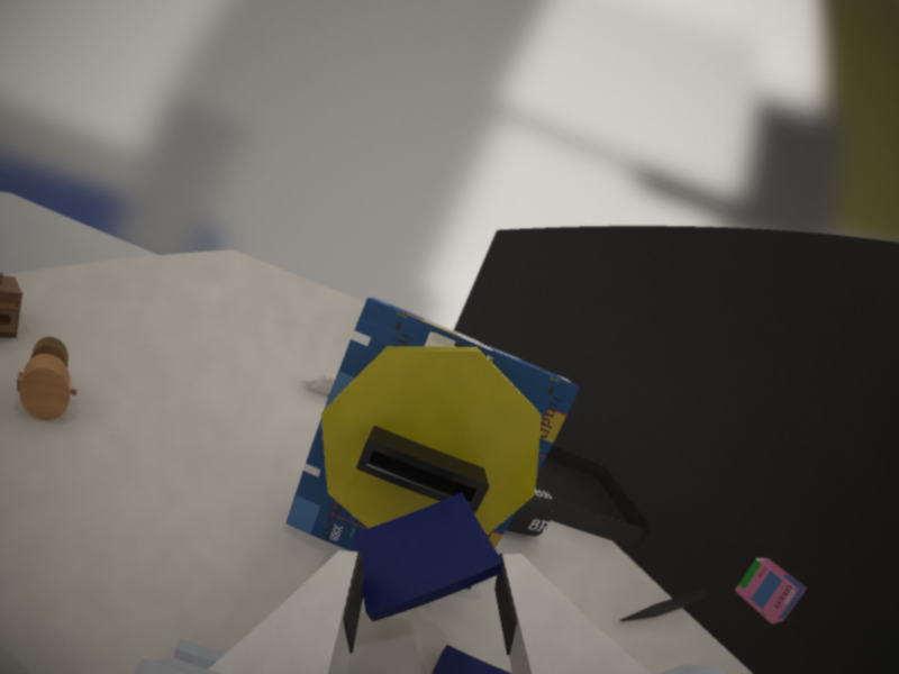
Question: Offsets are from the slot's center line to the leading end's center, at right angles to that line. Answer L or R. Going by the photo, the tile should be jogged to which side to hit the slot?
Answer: R

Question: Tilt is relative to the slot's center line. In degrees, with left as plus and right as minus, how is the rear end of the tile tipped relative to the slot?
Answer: -14.7°

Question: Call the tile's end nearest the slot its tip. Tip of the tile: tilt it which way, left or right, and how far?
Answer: 14.7° to the right

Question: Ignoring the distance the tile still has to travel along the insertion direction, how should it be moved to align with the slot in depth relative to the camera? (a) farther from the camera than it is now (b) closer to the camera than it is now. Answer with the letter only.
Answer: b

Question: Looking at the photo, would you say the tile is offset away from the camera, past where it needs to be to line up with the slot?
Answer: Yes

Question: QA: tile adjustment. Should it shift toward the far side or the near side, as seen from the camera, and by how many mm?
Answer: Near side, 9 mm

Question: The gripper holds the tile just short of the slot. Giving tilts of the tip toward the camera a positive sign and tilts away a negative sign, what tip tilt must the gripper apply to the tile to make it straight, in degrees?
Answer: -4.5°

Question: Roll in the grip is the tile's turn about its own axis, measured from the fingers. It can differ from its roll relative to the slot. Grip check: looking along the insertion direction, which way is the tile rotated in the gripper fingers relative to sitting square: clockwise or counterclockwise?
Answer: Counterclockwise

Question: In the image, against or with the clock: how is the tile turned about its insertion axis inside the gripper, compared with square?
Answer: against the clock

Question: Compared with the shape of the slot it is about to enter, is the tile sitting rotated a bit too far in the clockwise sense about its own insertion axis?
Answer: No
